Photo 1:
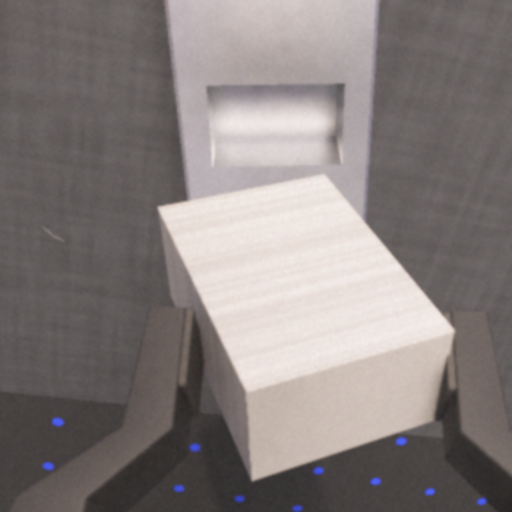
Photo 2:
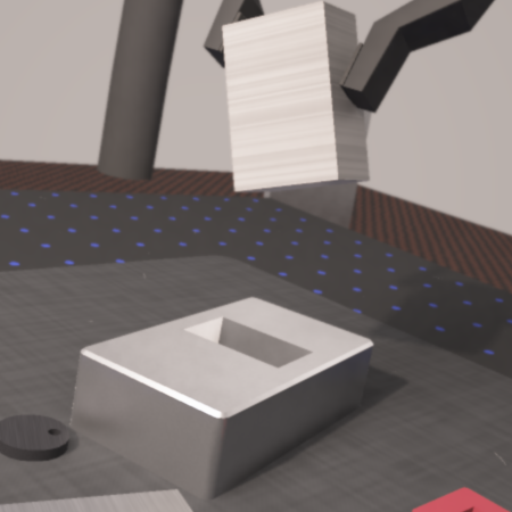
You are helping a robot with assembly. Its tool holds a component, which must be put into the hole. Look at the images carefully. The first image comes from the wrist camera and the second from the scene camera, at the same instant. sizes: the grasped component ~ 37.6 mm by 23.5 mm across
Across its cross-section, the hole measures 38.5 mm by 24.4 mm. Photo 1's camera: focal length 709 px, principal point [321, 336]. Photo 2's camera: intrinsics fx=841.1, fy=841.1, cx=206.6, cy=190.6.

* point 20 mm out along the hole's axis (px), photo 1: [279, 157]
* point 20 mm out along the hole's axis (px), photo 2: [258, 285]
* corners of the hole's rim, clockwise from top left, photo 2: [183, 329], [222, 316], [313, 352], [278, 368]
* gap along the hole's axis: 57 mm
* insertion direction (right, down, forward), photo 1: [-0.08, -0.63, 0.77]
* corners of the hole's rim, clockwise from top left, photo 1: [205, 85], [344, 83], [342, 164], [213, 167]
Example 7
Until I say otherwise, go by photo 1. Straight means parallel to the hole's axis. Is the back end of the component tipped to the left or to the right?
right
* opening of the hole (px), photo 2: [248, 340]
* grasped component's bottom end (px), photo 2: [302, 186]
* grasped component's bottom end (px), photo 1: [246, 235]
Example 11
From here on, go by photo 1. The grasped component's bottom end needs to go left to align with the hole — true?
no
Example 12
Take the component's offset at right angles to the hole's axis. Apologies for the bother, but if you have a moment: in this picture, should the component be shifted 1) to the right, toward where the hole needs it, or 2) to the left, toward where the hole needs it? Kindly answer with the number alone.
1
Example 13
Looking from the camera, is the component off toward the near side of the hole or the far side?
Far side
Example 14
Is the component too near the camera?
No
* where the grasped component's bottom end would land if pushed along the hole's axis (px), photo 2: [271, 348]
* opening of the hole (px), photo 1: [277, 126]
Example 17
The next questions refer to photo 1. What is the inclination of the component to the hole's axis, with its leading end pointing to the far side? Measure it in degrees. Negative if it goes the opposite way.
-3.8
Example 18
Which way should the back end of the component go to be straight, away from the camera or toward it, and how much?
Toward the camera, 3.8 degrees.
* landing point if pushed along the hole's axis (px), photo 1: [247, 132]
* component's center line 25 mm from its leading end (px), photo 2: [296, 111]
